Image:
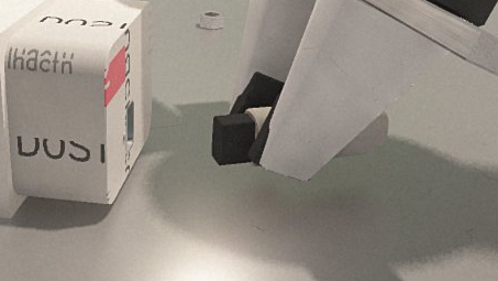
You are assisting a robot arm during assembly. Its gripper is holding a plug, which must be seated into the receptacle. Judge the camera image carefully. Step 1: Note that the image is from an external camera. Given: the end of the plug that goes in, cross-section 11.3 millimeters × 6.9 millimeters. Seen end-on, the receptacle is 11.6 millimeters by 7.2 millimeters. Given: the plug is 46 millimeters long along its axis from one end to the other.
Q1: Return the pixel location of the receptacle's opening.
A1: (129, 126)
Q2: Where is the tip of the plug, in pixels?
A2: (216, 140)
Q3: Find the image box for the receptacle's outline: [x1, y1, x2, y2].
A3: [126, 99, 133, 153]
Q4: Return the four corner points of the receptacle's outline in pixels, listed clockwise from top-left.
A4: (133, 99), (133, 142), (126, 153), (126, 109)
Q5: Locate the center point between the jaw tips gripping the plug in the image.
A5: (264, 153)
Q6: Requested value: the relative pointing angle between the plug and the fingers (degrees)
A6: 66.3°
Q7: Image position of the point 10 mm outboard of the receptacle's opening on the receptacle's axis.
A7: (169, 130)
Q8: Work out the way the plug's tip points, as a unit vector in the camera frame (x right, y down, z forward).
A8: [-0.94, 0.10, -0.33]
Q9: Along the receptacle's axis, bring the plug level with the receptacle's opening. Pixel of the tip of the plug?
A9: (129, 132)
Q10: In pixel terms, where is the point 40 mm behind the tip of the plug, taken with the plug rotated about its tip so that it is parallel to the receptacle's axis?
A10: (380, 156)
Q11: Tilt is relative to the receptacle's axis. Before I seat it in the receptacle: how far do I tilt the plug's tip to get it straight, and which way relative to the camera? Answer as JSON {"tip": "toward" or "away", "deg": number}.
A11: {"tip": "away", "deg": 24.6}
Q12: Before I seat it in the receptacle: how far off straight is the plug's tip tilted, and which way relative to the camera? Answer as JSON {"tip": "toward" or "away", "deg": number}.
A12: {"tip": "toward", "deg": 24.6}
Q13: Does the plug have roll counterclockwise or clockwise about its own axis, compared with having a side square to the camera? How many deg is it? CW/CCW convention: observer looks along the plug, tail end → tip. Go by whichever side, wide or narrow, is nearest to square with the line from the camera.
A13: counterclockwise, 26.4°
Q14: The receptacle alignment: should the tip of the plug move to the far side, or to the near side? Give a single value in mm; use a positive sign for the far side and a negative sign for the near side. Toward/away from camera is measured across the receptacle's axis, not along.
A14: 0.3
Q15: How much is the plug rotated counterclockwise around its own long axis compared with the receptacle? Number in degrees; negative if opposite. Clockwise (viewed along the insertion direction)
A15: 1.5
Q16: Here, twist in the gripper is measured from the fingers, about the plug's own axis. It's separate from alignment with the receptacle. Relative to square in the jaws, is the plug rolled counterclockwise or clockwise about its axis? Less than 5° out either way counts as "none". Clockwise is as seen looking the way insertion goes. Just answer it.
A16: none
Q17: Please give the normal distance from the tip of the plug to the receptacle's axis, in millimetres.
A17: 1.6 mm
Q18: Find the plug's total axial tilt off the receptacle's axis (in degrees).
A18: 26.5°
